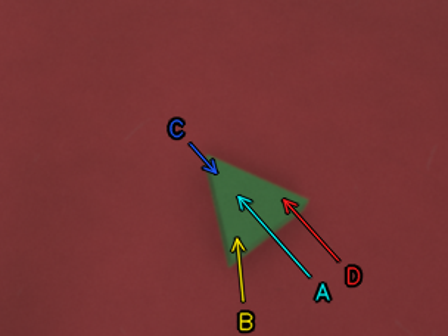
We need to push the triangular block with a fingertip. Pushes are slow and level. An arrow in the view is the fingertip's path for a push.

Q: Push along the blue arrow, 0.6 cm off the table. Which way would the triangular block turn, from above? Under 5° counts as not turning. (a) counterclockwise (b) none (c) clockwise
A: b
